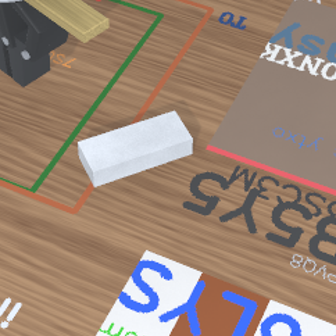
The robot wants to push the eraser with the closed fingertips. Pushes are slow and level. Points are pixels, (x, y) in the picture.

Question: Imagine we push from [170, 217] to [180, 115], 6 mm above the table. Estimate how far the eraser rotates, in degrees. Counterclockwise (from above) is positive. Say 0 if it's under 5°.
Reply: 45

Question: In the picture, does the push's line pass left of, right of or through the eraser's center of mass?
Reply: Right of it

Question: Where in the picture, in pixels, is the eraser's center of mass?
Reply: [135, 148]

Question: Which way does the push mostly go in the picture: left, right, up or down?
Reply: up
